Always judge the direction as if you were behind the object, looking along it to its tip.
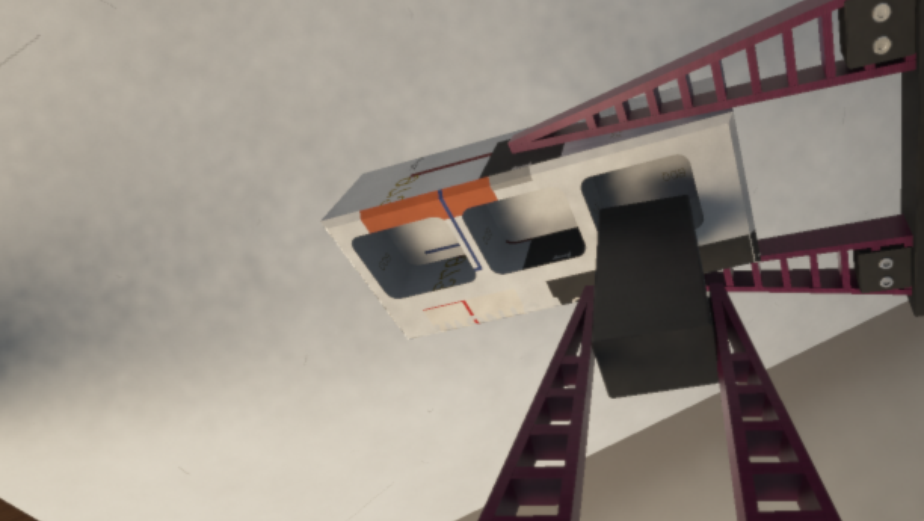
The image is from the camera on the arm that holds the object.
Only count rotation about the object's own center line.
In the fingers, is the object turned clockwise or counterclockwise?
counterclockwise
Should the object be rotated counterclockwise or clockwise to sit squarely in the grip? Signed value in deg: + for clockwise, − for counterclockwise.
+9
